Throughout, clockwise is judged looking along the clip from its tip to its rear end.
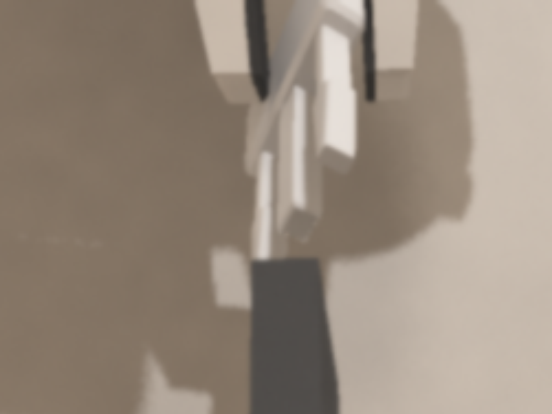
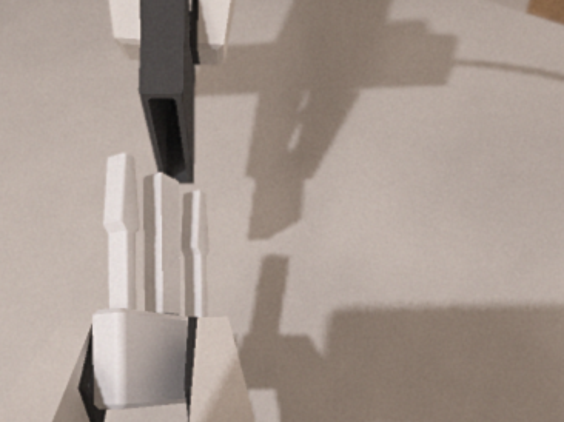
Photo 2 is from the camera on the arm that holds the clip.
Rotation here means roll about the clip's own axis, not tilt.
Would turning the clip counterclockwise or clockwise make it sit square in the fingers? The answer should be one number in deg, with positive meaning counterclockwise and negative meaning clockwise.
+31

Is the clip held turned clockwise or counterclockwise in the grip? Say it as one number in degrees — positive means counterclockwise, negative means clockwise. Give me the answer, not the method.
-31
